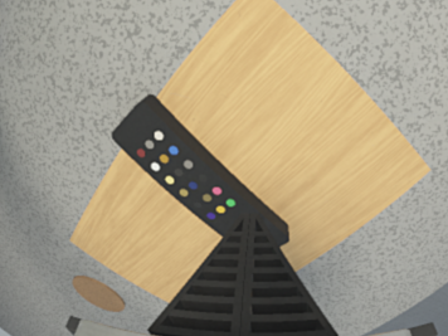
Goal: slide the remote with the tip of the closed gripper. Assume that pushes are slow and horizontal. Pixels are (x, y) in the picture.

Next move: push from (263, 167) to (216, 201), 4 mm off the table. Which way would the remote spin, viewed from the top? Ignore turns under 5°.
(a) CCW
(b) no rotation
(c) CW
c
